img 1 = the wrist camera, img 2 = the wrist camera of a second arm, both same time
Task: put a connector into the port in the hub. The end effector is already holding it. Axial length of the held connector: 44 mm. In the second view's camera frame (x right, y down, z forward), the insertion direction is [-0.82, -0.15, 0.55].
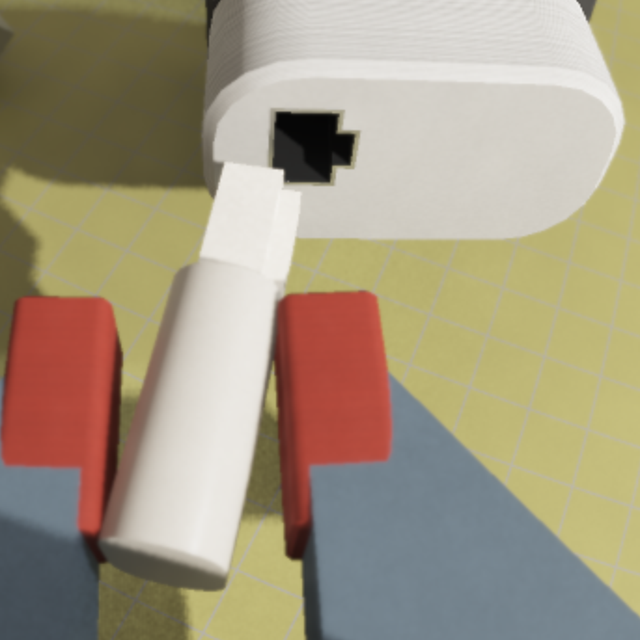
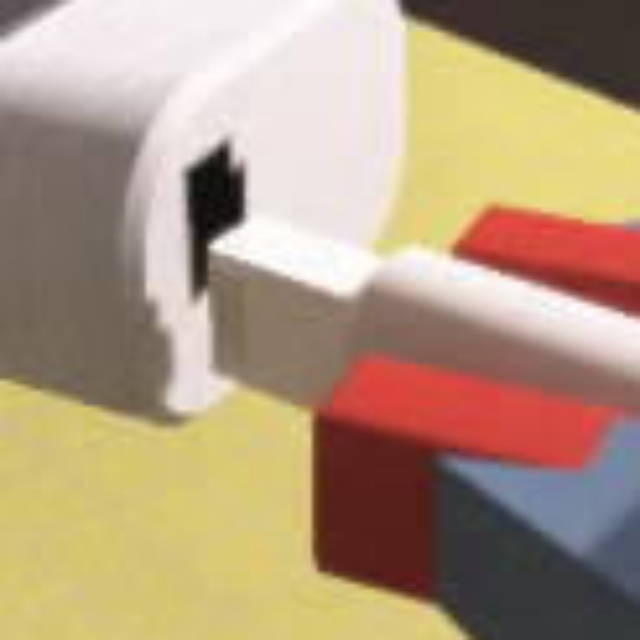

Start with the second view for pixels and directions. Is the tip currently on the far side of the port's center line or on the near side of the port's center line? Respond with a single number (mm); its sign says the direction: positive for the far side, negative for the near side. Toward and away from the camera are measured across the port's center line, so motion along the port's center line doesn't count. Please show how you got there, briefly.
The second view: tip at (232, 293), port at (210, 220)
The first view: tip at (253, 197), port at (304, 148)
Let g be the gap along the axis, d the offset away from the second view's camera, and s the offset downward in the second view
s ≈ 5.4 mm
In the second view it looks 3.1 mm out along the axis: 0.89 g + 0.45 d - 0.01 s = 3.1
In the first view it looks -6.1 mm across the axis (right is positive): 0.81 d - 0.59 s = -6.1
Solving: g = 5.4 mm, d = -3.6 mm
=> -3.6
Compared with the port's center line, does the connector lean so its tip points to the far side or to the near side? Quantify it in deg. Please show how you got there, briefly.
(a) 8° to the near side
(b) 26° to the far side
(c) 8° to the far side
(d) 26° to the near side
Tip at (232, 293)
10 mm back along its center line: (332, 331)
If it were straight, that would be at (343, 321)
The difference has a component of 6.9 px to the near side
At about 5.02 px/mm, that's 6.9 / 5.02 = 1.4 mm
Its rear end leans asin(1.4 / 10) = 8° that way, so its tip points to the far side
=> c
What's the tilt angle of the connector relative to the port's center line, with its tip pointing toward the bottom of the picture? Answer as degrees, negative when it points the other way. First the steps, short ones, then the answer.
Tip at (232, 293)
10 mm back along its center line: (332, 331)
If it were straight, that would be at (343, 321)
The difference has a component of 11.5 px toward the bottom of the picture
At about 12.72 px/mm, that's 11.5 / 12.72 = 0.9 mm
Its rear end leans asin(0.9 / 10) = 5° that way, so its tip points toward the top of the picture
=> -5
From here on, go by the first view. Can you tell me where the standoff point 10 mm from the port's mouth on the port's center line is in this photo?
(306, 215)
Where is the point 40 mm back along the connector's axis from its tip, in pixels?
(174, 526)
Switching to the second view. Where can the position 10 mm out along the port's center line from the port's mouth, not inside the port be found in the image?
(316, 245)
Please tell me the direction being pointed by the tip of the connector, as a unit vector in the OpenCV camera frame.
[-0.71, -0.21, 0.67]
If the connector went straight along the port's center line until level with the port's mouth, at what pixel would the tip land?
(176, 278)
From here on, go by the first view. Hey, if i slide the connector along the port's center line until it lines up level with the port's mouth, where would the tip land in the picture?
(254, 163)
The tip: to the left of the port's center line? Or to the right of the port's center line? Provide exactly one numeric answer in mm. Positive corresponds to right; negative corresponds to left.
-6.0
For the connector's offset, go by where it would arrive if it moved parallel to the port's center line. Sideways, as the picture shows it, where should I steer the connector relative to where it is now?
Further right
